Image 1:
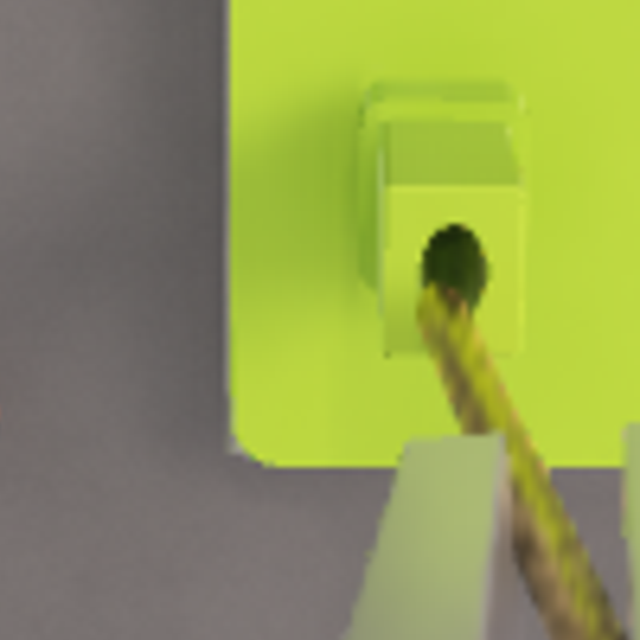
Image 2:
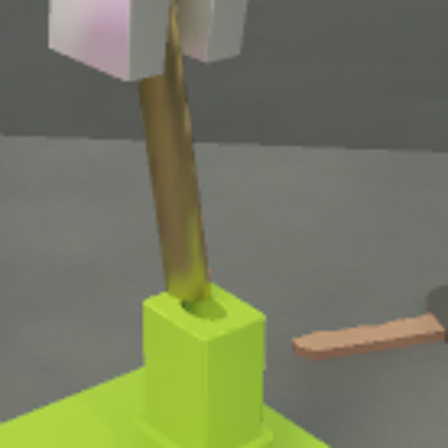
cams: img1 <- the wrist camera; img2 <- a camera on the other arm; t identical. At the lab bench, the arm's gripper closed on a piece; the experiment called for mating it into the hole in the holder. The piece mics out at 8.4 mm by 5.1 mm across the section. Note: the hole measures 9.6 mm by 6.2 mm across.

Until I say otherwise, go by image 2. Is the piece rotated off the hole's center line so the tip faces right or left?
Right
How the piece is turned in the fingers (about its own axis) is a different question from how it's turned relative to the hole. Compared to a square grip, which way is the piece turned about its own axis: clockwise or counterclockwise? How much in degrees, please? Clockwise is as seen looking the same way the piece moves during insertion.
Counterclockwise, 13 degrees
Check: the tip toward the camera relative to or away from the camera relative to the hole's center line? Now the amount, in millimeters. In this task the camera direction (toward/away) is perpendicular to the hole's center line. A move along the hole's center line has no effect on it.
Away, 4.1 mm
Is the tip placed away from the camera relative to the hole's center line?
Yes
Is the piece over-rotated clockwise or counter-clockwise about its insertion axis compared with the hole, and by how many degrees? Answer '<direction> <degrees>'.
counter-clockwise 20
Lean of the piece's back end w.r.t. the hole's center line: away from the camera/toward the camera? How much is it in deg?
Toward, 3 degrees
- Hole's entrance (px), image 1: [453, 273]
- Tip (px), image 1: [445, 324]
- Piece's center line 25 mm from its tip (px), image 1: [495, 434]
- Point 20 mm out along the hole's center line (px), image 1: [463, 351]
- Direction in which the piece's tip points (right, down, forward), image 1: [-0.28, -0.34, 0.90]
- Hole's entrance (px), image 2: [203, 307]
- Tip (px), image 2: [188, 292]
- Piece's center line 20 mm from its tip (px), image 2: [174, 186]
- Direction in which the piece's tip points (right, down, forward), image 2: [0.13, 0.81, 0.58]
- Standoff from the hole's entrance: 0.5 mm
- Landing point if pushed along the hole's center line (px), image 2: [188, 294]
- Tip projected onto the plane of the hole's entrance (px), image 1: [445, 322]
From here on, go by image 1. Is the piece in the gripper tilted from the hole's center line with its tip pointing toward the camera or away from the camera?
Toward
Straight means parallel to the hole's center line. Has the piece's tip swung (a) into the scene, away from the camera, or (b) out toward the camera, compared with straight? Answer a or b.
b
